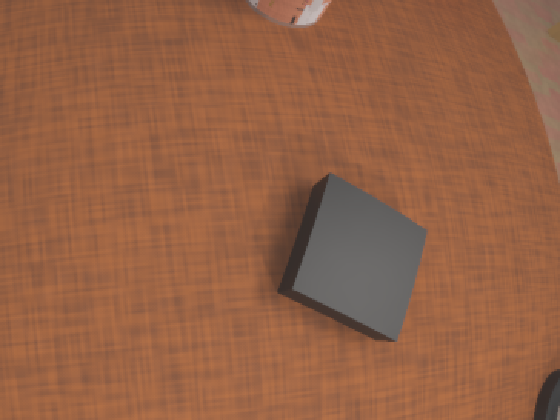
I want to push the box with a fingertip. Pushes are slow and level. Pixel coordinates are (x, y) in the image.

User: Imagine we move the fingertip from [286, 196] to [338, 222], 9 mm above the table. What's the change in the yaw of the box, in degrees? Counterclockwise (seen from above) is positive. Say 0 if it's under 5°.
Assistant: -14
